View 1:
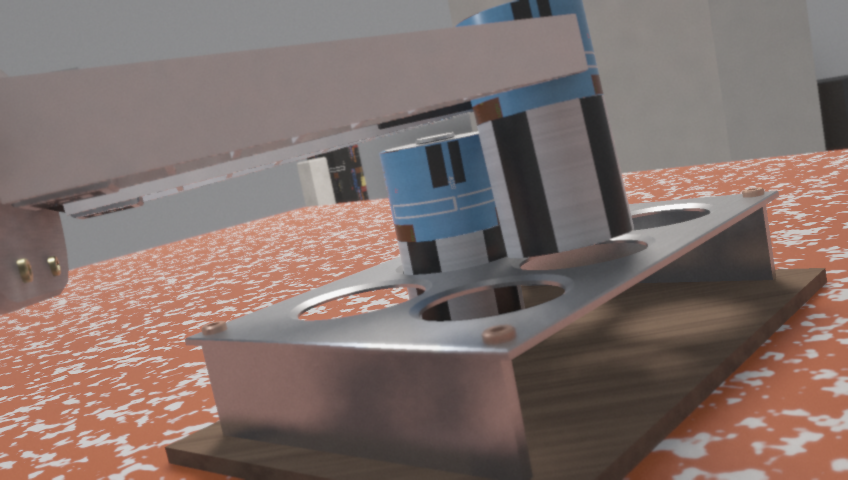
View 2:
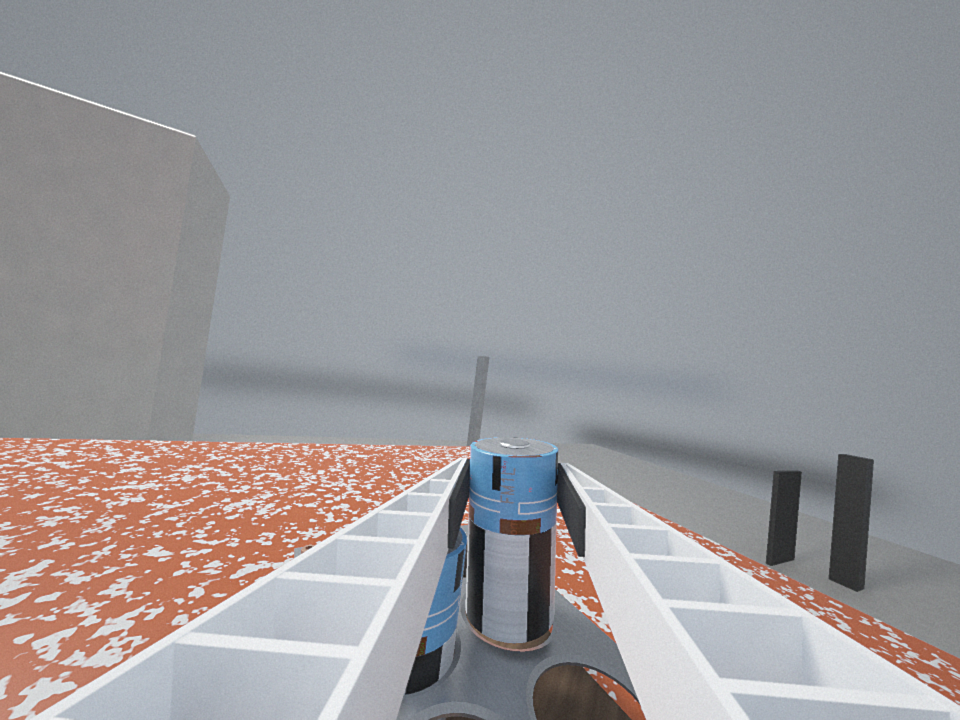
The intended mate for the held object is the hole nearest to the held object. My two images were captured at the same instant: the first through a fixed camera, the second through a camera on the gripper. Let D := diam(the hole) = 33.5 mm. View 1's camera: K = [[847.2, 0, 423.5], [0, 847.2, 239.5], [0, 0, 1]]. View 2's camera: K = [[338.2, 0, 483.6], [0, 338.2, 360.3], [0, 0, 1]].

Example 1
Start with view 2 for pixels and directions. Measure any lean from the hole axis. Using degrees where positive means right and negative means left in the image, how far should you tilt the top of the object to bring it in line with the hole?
5°
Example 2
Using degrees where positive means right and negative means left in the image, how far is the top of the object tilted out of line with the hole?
-5°
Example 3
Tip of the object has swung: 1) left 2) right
2
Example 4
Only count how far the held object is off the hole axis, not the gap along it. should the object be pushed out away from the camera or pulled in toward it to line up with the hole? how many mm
pushed out away from the camera, 2.8 mm
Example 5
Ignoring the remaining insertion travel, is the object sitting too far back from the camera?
No.
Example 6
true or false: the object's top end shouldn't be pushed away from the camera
false
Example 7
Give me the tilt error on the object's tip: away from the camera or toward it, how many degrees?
Away from the camera, 2°
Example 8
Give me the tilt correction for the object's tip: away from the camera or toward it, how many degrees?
Toward the camera, 2°
